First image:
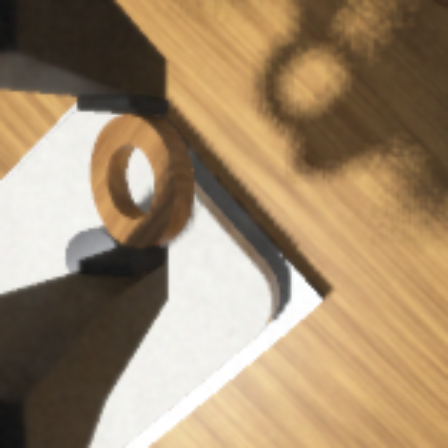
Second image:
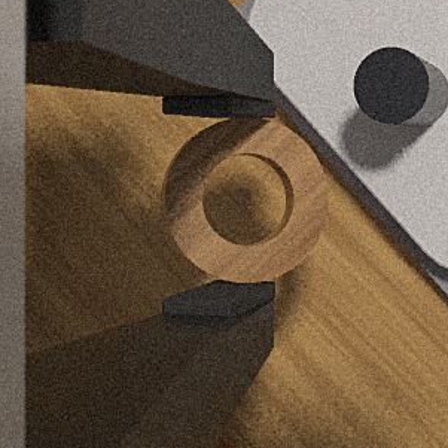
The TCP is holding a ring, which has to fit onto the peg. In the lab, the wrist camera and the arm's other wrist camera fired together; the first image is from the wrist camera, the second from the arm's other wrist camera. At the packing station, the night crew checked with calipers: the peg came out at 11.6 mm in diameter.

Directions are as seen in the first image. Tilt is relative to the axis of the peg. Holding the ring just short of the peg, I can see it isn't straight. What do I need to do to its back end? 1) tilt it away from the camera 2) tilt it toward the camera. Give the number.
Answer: 2
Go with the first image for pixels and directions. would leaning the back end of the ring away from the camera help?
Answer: no
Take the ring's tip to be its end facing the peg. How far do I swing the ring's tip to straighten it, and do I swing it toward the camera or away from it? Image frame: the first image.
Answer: 30.7°, away from the camera
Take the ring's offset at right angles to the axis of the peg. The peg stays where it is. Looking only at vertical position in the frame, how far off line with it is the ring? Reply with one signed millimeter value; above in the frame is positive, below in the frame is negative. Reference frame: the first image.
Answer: +11.2 mm
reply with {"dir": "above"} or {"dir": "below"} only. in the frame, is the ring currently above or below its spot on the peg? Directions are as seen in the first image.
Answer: {"dir": "above"}
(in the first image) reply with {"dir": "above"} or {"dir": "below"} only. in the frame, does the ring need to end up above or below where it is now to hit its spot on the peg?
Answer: {"dir": "below"}
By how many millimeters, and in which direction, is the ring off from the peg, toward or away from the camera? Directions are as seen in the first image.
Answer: 21.6 mm toward the camera
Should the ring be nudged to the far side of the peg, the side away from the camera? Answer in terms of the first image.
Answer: Yes
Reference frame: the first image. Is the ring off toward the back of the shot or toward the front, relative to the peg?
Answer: Toward the front
